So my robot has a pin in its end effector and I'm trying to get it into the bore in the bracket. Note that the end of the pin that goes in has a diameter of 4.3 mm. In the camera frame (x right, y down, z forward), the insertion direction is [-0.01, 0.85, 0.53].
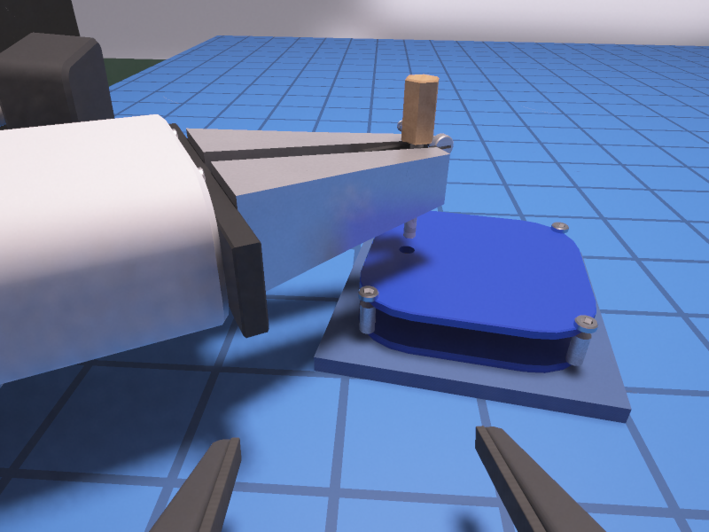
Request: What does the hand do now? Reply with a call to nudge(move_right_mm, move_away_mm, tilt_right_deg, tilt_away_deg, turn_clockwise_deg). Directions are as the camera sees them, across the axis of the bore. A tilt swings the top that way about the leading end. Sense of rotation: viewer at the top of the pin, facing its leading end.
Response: nudge(-0.5, 0.1, 0, 0, 0)
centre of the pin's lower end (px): (409, 237)
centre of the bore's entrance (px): (406, 249)
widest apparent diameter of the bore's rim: 16 px
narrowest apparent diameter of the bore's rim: 8 px
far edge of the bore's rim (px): (407, 246)
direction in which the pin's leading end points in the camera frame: [-0.01, 0.85, 0.53]
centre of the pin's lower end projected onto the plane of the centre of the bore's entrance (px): (408, 249)
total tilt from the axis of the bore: 0°
